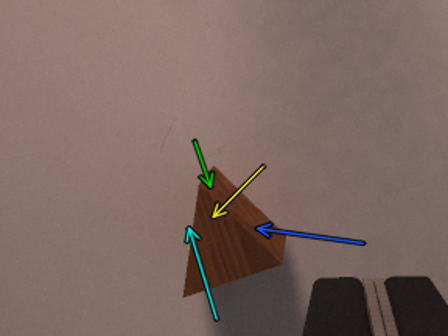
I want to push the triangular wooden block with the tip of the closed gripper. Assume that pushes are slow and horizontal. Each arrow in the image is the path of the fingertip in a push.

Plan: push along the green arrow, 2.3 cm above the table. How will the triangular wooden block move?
It slides along with almost no turn.
